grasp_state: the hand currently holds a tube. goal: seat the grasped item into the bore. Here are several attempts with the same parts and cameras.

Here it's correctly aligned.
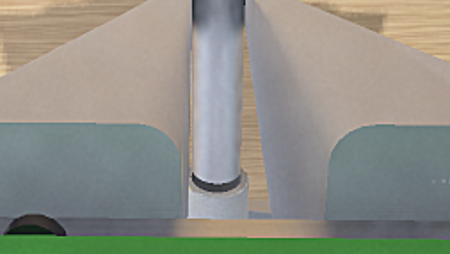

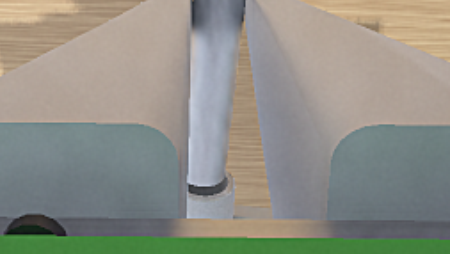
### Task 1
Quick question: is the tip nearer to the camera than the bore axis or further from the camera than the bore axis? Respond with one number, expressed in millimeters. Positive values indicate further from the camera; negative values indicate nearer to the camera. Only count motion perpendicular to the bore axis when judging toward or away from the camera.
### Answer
-1.3
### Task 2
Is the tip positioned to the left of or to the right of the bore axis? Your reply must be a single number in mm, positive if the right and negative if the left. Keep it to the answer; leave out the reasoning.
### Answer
-0.7
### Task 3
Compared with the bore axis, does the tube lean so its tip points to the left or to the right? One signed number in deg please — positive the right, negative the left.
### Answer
-2.9
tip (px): (200, 172)
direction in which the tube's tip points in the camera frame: [-0.09, 0.97, 0.24]

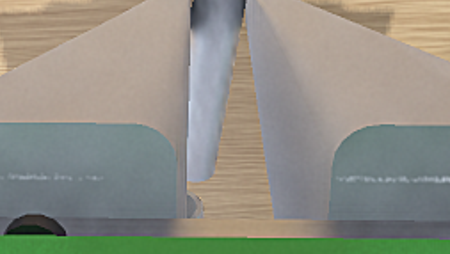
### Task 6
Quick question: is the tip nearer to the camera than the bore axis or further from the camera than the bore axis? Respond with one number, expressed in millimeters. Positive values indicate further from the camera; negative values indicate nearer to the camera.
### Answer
0.5
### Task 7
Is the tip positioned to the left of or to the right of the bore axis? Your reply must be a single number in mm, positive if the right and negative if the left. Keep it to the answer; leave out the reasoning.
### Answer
4.9
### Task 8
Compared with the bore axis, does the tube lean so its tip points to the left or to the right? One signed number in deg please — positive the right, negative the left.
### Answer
-8.6
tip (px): (190, 166)
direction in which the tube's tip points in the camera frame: [-0.15, 0.95, 0.28]

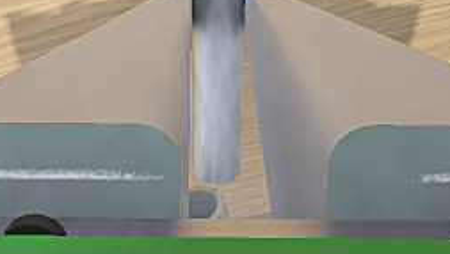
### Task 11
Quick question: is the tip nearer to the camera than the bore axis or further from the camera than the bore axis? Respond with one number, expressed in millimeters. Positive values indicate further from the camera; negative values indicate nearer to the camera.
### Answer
9.2
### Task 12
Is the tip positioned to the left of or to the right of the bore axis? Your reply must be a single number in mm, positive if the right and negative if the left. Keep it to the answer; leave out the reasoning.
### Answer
8.6
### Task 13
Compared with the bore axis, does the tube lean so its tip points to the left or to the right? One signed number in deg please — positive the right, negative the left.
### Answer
-14.8
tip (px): (216, 168)
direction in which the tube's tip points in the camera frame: [0.00, 0.96, 0.28]

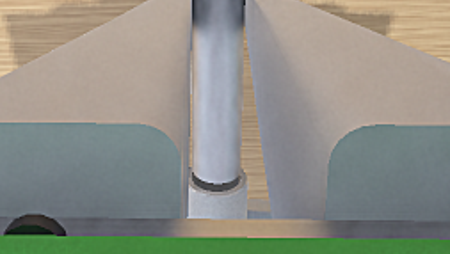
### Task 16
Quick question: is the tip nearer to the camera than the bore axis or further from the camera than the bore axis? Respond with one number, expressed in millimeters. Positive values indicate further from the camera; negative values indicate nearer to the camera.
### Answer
-1.7
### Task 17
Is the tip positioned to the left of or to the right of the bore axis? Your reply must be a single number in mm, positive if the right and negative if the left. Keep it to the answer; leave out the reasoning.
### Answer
0.1
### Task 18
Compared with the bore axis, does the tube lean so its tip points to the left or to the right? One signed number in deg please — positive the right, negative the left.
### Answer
0.0
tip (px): (216, 168)
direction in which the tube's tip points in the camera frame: [0.00, 0.96, 0.28]

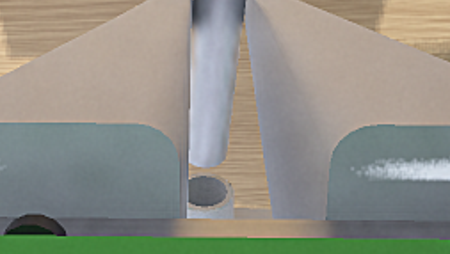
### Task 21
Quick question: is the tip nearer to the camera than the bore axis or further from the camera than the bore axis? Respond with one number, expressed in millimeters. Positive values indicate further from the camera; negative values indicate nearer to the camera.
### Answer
0.0
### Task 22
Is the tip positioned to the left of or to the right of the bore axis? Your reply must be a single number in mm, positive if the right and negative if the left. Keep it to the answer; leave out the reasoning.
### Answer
-0.1
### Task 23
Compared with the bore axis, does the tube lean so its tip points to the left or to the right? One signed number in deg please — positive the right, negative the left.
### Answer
-4.2
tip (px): (203, 150)
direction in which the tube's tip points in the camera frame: [-0.07, 0.89, 0.44]

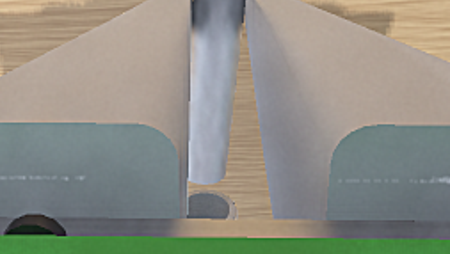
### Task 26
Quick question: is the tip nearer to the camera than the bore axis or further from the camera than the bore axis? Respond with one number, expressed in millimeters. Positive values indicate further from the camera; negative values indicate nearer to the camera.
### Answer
2.2
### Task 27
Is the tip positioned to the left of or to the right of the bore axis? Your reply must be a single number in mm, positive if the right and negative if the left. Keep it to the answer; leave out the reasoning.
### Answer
-0.8
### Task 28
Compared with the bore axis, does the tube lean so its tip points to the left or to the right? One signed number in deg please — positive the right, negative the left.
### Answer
-4.9
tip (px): (201, 169)
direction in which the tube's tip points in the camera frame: [-0.08, 0.96, 0.27]

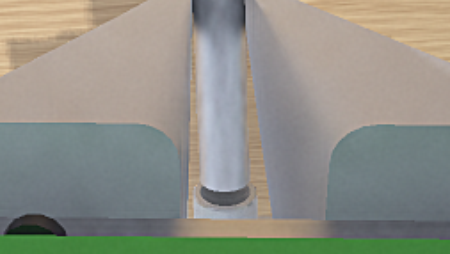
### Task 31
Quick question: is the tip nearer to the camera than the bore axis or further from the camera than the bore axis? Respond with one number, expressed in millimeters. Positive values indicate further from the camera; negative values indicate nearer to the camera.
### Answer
-4.3
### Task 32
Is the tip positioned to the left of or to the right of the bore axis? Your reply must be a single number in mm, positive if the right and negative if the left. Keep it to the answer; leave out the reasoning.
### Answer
0.0
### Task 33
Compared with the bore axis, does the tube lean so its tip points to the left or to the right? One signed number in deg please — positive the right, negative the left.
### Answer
0.9
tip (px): (224, 178)
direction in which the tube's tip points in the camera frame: [0.04, 0.98, 0.17]
